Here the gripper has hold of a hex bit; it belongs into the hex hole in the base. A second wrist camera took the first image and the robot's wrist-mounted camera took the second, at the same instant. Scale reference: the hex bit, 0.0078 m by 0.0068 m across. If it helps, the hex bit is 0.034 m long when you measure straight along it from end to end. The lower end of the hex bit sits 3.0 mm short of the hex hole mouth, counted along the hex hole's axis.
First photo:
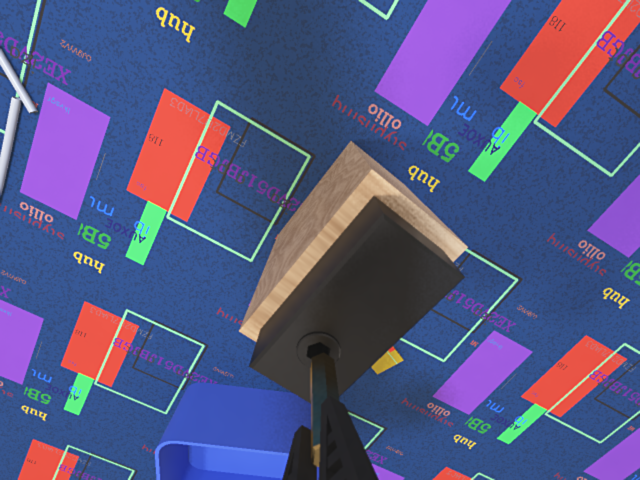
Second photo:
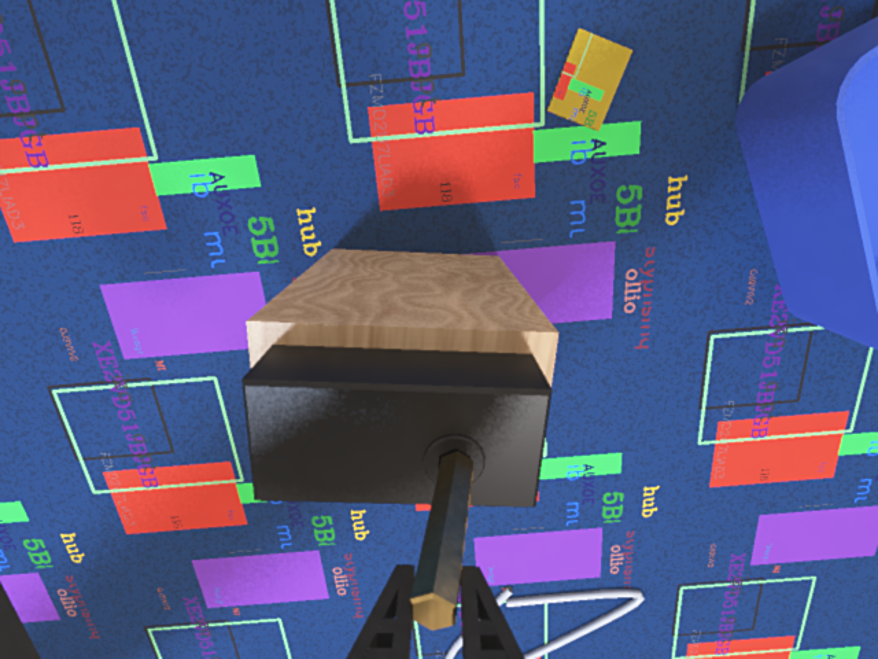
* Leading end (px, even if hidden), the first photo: [322, 363]
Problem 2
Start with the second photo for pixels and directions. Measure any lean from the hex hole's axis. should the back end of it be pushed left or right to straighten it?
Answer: right
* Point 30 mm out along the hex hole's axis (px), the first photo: [314, 441]
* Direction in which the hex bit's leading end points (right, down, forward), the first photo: [-0.03, -0.20, 0.98]
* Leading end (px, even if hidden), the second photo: [457, 464]
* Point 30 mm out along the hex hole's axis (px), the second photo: [463, 577]
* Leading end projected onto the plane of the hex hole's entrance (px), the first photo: [322, 356]
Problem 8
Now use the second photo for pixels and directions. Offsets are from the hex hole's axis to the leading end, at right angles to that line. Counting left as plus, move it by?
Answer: 0.7 mm
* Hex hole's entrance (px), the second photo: [454, 463]
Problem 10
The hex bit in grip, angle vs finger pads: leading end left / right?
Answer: Right
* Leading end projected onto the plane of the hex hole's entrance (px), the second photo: [456, 456]
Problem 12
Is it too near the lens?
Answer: Yes
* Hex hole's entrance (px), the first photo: [318, 352]
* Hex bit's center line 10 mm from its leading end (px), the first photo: [323, 383]
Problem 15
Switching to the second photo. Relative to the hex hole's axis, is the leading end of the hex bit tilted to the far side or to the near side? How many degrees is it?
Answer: Near side, 2 degrees
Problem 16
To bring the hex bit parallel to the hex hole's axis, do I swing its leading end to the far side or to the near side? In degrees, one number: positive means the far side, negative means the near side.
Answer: 2
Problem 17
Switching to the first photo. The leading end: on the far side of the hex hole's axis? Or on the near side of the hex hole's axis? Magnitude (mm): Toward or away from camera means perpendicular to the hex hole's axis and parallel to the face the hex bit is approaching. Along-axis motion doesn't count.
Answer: Far side, 1.5 mm
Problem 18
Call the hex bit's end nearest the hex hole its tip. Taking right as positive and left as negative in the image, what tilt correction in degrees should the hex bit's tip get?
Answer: 3°
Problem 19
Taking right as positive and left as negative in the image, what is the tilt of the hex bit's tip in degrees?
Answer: -3°
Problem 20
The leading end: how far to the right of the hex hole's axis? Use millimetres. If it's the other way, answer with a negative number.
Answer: 1.3
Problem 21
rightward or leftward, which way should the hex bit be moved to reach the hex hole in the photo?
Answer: leftward
